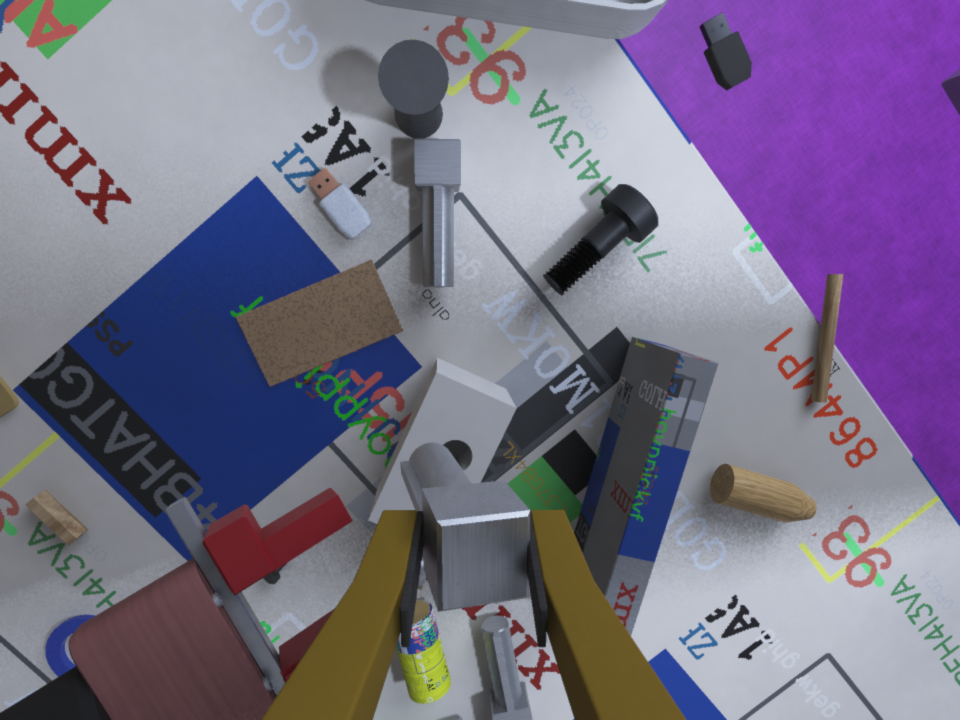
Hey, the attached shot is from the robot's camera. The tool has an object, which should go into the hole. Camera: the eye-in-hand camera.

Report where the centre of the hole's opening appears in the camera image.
(455, 456)
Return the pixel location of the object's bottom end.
(430, 463)
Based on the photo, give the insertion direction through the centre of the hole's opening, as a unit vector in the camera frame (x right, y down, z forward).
[-0.06, -0.16, 0.99]
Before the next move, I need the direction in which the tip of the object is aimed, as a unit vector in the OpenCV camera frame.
[-0.25, -0.15, 0.96]
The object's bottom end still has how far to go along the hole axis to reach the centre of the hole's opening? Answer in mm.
74.0 mm
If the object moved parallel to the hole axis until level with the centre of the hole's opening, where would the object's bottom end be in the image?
(433, 413)
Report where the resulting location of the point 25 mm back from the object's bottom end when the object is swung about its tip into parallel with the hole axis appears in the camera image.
(429, 490)
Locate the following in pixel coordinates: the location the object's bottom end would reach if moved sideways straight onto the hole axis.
(460, 521)
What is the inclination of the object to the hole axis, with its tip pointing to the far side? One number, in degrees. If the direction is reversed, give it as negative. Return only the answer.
0
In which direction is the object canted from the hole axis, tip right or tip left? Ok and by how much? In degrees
11 degrees left
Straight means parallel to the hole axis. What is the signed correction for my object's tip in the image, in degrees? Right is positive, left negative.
11°
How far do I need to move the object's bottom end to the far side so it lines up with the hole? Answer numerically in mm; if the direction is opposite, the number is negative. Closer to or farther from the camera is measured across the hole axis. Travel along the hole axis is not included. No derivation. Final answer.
22.2
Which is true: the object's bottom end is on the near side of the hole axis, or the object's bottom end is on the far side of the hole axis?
near side
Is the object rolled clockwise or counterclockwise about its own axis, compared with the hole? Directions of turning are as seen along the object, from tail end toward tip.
counterclockwise
